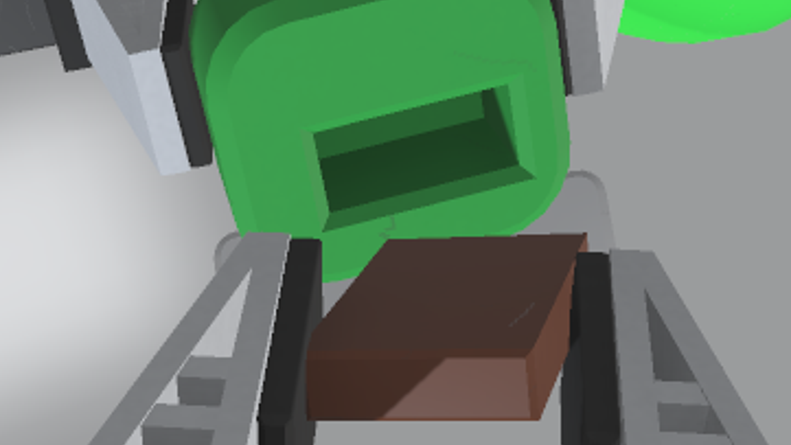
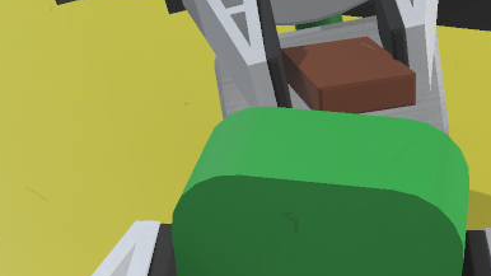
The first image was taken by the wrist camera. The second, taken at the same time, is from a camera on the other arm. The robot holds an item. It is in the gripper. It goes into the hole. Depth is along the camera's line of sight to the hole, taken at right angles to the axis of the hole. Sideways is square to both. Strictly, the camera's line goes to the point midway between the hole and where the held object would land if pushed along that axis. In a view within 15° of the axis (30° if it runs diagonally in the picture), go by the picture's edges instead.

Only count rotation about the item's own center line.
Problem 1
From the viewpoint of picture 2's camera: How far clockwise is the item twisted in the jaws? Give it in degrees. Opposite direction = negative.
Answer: 9
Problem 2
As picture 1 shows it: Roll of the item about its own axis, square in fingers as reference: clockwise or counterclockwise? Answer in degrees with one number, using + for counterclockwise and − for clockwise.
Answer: 9
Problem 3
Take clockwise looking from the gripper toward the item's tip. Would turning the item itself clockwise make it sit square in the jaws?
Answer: yes
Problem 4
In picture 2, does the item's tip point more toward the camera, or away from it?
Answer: toward
